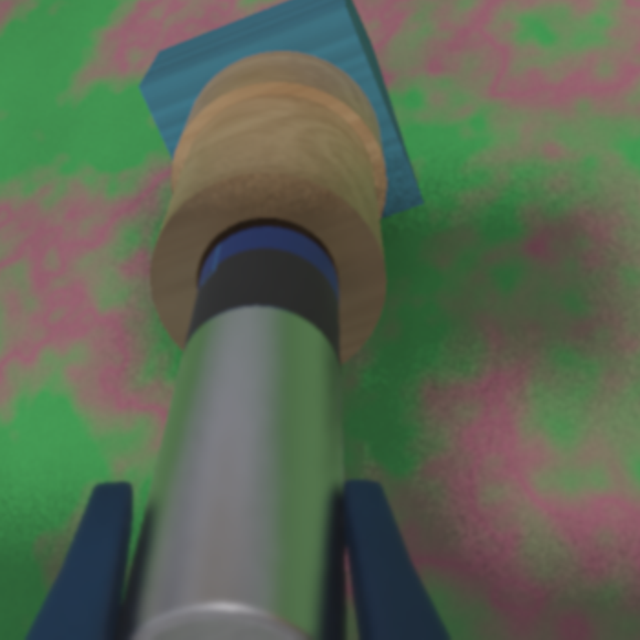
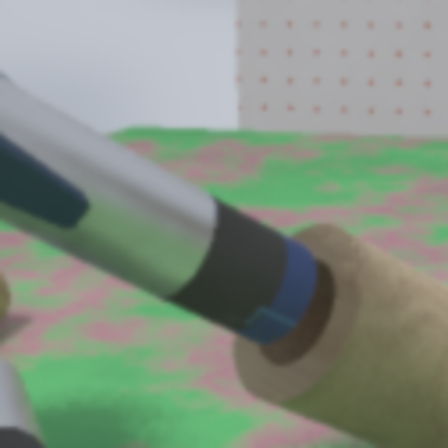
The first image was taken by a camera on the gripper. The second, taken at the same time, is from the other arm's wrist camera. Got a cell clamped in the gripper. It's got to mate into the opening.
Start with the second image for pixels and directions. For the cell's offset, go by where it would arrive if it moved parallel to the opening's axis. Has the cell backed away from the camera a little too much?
No
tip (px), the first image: (269,289)
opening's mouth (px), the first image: (267,283)
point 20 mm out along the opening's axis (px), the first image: (258,361)
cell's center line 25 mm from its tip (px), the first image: (257,397)
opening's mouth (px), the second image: (295,311)
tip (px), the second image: (279,294)
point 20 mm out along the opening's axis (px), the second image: (203,266)
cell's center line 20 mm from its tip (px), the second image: (185,246)
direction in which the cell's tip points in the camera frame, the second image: [0.67, 0.46, 0.58]
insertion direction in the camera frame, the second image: [0.67, 0.46, 0.58]
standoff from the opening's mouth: 5 mm
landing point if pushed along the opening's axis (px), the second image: (302,305)
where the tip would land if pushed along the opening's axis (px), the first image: (271,271)
